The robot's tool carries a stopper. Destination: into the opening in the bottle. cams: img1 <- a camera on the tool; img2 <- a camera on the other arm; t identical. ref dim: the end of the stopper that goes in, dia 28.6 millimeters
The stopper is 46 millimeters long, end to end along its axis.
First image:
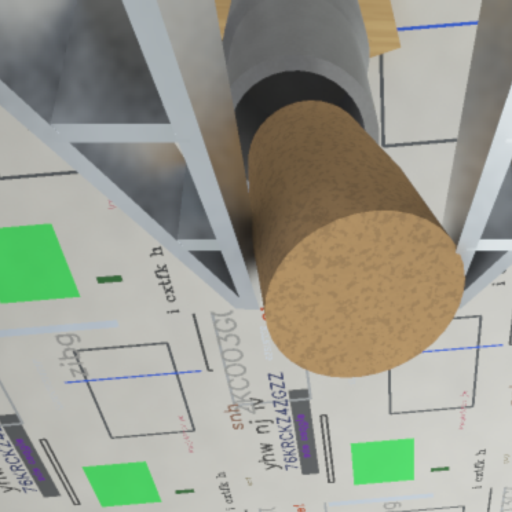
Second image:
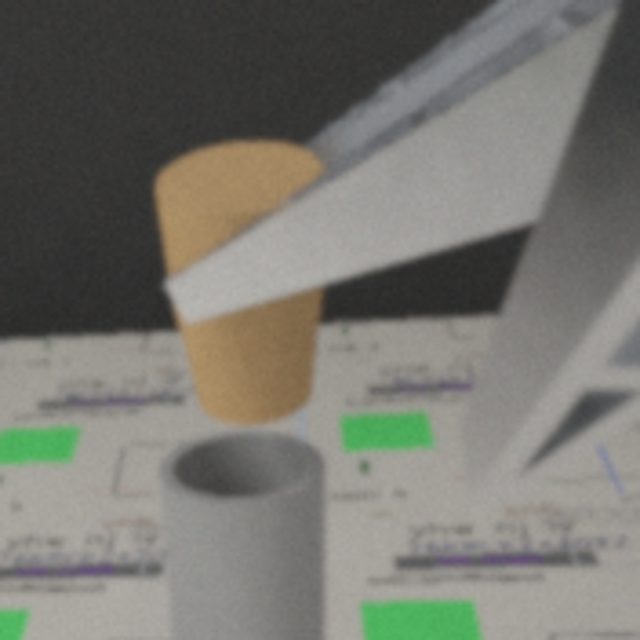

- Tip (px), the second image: [254, 392]
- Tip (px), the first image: [308, 160]
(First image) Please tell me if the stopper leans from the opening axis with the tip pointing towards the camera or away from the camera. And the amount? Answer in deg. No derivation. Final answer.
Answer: Towards, 1°
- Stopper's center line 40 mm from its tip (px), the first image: [357, 279]
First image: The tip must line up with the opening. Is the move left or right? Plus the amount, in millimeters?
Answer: Left, 2.0 mm
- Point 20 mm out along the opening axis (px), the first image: [298, 184]
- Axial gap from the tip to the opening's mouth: 17.5 mm
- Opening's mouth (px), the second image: [241, 465]
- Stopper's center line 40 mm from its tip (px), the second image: [240, 207]
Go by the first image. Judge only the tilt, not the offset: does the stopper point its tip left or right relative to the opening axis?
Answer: Left
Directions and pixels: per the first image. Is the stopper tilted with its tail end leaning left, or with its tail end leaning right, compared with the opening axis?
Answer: Right
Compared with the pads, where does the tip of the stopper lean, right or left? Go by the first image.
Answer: Left
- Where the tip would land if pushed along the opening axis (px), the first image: [306, 124]
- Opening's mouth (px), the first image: [298, 140]
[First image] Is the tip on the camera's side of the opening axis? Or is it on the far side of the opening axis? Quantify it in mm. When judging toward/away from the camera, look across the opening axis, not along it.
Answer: Camera's side, 3.6 mm
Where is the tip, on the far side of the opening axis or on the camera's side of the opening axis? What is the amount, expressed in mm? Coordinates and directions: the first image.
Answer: Camera's side, 3.6 mm
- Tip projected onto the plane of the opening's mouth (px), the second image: [257, 469]
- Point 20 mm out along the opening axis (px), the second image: [237, 377]
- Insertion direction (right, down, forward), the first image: [-0.06, -0.67, 0.74]
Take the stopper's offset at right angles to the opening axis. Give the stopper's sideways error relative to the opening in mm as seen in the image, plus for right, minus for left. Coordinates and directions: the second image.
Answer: +3.4 mm
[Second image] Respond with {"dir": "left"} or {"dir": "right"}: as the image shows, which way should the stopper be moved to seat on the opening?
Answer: {"dir": "left"}
